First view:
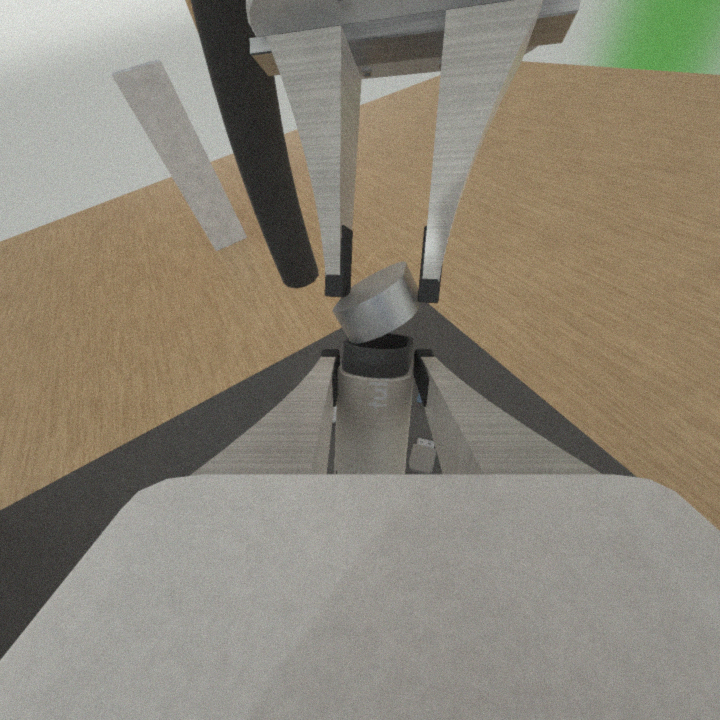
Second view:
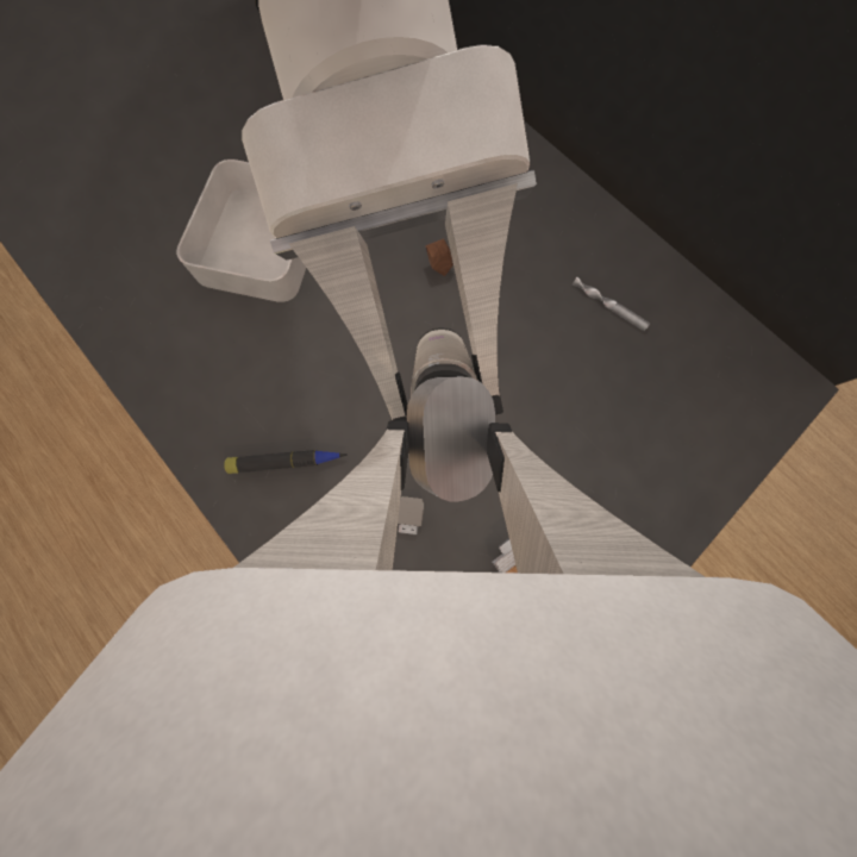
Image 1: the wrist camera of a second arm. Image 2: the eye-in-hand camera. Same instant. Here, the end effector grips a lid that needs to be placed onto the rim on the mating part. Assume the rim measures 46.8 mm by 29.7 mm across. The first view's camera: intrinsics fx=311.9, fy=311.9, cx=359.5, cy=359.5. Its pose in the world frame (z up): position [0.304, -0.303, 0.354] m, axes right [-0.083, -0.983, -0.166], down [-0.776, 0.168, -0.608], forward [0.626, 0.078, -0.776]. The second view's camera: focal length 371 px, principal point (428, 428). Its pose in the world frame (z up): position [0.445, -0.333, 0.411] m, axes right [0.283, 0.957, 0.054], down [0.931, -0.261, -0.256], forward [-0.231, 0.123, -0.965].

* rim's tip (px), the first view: (380, 340)
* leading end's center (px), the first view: (385, 314)
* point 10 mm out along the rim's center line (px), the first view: (381, 318)
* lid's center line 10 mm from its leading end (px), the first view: (376, 296)
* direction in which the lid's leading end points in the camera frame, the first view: [0.47, 0.81, 0.36]
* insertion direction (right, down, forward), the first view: [-0.05, 0.97, 0.24]
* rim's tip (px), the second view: (445, 418)
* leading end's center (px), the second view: (442, 435)
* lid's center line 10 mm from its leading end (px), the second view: (454, 438)
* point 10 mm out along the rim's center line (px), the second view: (445, 427)
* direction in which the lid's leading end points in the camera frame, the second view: [-0.46, -0.12, 0.88]
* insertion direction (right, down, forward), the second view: [0.01, -0.42, 0.91]
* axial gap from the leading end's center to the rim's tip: 12 mm
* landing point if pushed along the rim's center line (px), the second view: (442, 424)
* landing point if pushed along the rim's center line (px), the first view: (384, 339)
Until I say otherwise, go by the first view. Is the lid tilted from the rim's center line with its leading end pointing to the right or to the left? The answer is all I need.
right
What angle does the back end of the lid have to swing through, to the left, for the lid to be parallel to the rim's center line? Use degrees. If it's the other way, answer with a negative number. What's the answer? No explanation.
-30
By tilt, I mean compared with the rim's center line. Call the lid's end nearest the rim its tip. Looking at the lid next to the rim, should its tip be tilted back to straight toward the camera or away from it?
Its tip should be tilted back toward the camera.
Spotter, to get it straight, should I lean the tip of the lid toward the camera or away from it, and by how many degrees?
Toward the camera, 13°
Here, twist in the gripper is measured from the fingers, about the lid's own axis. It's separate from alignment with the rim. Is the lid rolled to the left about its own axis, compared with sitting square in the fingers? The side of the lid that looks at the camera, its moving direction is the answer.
no
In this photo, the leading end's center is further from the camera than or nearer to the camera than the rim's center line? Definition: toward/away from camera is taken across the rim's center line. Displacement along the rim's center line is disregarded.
further
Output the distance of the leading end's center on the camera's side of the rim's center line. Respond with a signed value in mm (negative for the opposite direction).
-3
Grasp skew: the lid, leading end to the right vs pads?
yes
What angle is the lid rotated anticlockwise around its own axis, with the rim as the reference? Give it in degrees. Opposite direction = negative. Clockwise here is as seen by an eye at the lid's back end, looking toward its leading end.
-1
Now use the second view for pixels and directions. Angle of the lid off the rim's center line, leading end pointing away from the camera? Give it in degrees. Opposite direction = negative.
15
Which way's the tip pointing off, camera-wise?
Away from the camera.
